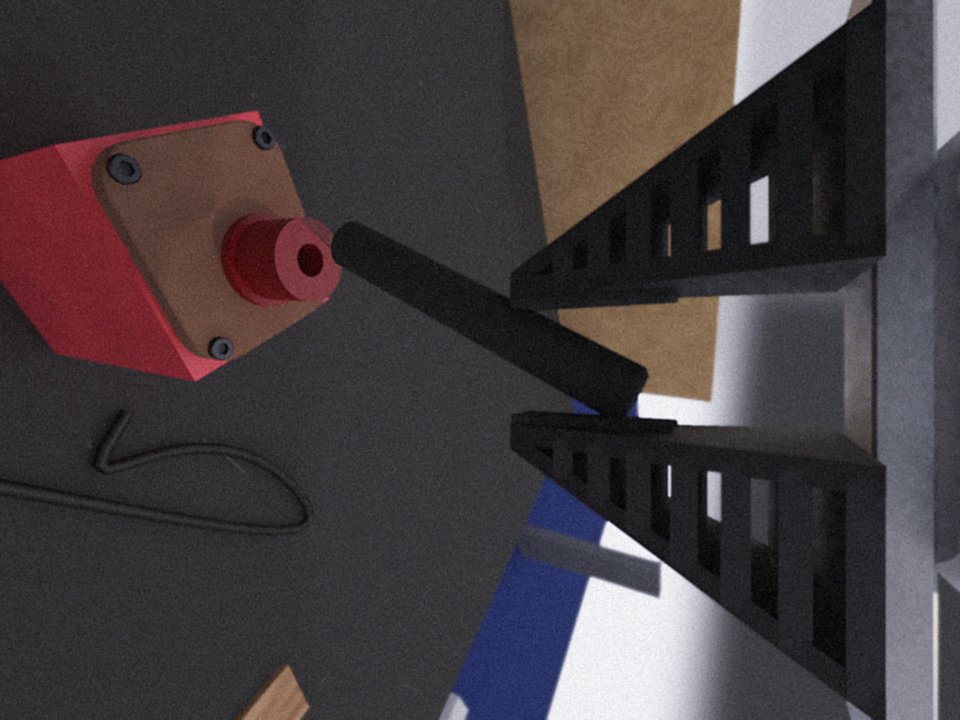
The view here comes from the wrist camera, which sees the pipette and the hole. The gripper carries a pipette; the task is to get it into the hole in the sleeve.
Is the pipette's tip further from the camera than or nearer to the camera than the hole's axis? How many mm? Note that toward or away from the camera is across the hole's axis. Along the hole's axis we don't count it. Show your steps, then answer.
Tip at [304, 219], hole at [310, 260]
Gap along the axis ≈ 10.1 mm
Pushed straight in, it lands at [277, 221]
Its miss has a component of 27.9 px nearer to the camera
Scale that way ≈ 3.09 px/mm
Offset = 27.9 / 3.09 = 9.0 mm
Answer: nearer, 9.0 mm
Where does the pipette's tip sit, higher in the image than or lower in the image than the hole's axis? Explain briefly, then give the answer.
Tip at [304, 219], hole at [310, 260]
Gap along the axis ≈ 10.1 mm
Pushed straight in, it lands at [277, 221]
Its miss has a component of 39.9 px toward the top of the picture
Scale that way ≈ 3.9 px/mm
Offset = 39.9 / 3.9 = 10.2 mm
Answer: higher
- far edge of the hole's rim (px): [323, 259]
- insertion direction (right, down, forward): [-0.88, -0.09, 0.47]
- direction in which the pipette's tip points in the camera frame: [-0.80, -0.47, 0.38]
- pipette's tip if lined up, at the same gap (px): [337, 259]
